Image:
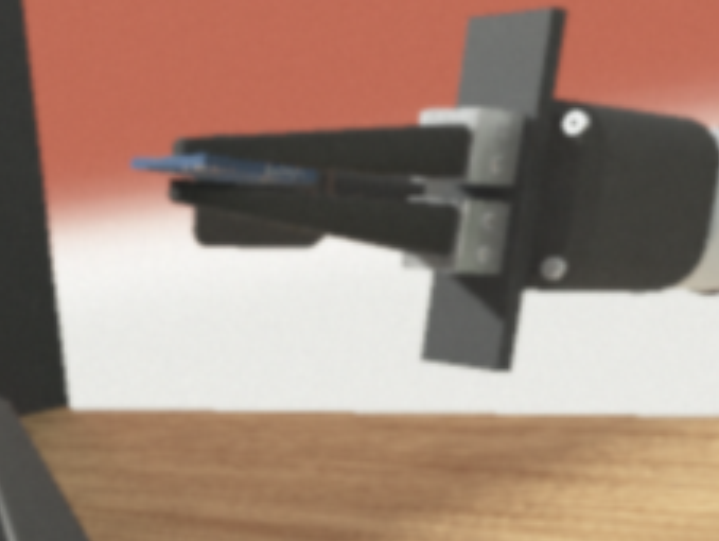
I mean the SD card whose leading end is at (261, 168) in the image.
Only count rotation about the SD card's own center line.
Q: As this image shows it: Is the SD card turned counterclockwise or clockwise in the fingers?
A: clockwise
